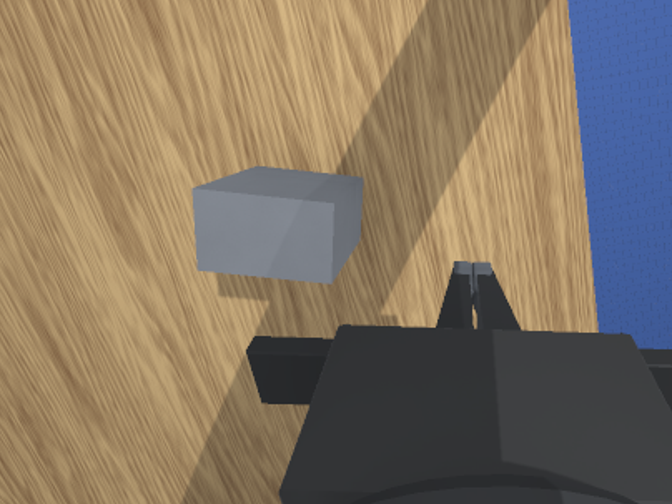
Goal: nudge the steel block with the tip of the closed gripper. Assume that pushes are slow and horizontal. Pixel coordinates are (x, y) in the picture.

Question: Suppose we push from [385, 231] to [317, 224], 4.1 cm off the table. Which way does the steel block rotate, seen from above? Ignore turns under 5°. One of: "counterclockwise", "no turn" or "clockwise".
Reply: no turn
